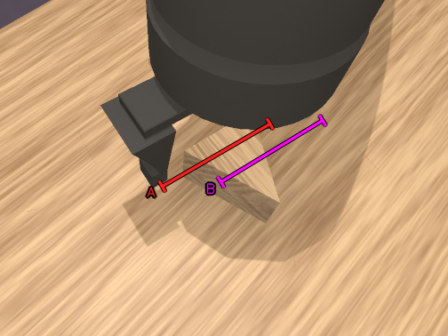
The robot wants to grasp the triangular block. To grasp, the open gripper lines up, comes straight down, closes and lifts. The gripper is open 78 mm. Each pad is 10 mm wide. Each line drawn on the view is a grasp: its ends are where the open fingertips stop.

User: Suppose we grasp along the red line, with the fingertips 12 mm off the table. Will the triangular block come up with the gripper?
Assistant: Yes.
